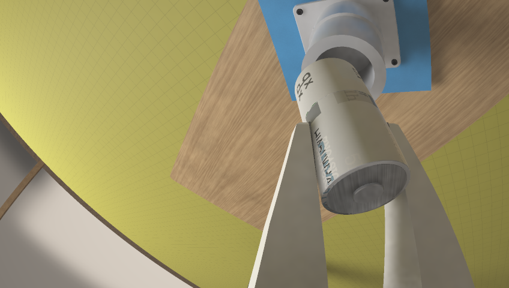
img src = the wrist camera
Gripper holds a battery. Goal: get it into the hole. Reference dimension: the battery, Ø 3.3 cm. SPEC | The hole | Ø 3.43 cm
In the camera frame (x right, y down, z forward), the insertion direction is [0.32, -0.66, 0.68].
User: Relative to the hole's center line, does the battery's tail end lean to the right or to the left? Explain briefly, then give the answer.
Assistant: Leading end at [327, 86]
50 mm back along its center line: [359, 166]
If it were straight, that would be at [309, 158]
The difference has a component of 50.6 px to the right
At about 2.75 px/mm, that's 50.6 / 2.75 = 18.4 mm
Its tail end leans asin(18.4 / 50) = 22° that way, so its leading end points to the left
=> right
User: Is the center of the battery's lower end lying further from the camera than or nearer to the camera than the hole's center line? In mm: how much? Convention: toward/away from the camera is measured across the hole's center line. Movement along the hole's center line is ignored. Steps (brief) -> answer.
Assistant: Leading end at [327, 86], hole at [343, 75]
Gap along the axis ≈ 18.0 mm
Pushed straight in, it lands at [331, 70]
Its miss has a component of 2.9 px nearer to the camera
Scale that way ≈ 1.61 px/mm
Offset = 2.9 / 1.61 = 1.8 mm
=> 1.8 mm nearer
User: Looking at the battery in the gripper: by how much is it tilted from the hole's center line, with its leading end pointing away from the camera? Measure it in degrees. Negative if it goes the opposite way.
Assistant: -3
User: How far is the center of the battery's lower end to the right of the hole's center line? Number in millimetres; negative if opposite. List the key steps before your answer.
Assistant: Leading end at [327, 86], hole at [343, 75]
Gap along the axis ≈ 18.0 mm
Pushed straight in, it lands at [331, 70]
Its miss has a component of 13.2 px to the left
Scale that way ≈ 1.83 px/mm
Offset = 13.2 / 1.83 = 7.2 mm
=> -7.2
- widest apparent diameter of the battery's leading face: 66 px
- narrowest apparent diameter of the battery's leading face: 52 px
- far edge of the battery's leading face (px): [322, 112]
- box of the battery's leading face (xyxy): [294, 57, 358, 112]
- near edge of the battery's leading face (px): [332, 57]
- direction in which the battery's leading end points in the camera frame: [-0.05, -0.73, 0.68]
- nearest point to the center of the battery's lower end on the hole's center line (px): [341, 92]
